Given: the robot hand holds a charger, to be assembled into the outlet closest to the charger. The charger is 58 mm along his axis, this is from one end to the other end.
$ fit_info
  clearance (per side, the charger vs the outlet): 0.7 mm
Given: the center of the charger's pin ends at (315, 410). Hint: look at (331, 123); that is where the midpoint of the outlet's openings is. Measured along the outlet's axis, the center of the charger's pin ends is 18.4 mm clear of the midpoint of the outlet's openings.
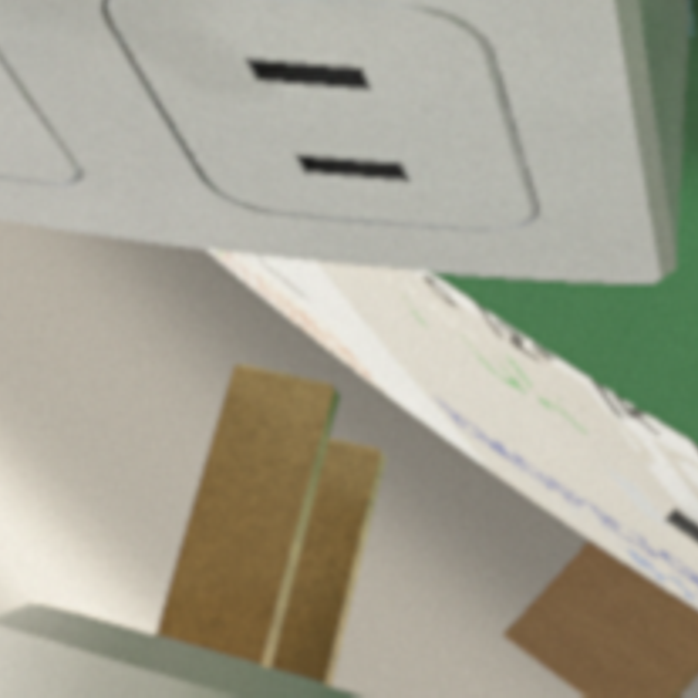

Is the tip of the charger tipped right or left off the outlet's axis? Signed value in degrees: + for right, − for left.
5.5
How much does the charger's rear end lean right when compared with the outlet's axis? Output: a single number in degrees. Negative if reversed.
-5.5
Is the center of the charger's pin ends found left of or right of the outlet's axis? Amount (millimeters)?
2 mm right
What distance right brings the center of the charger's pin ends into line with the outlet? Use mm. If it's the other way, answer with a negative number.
-2
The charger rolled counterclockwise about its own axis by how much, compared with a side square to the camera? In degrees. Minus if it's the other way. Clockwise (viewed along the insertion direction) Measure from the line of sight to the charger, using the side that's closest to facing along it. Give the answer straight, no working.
18.6
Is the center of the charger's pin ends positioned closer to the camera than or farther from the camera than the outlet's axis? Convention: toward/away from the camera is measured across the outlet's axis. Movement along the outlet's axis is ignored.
Farther
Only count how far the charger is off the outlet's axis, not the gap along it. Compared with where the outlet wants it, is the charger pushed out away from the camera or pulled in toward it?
Pushed out
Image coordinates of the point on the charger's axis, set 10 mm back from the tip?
(276, 556)
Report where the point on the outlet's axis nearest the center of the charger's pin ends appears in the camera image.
(282, 383)
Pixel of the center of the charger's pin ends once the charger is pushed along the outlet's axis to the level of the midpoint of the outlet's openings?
(358, 157)
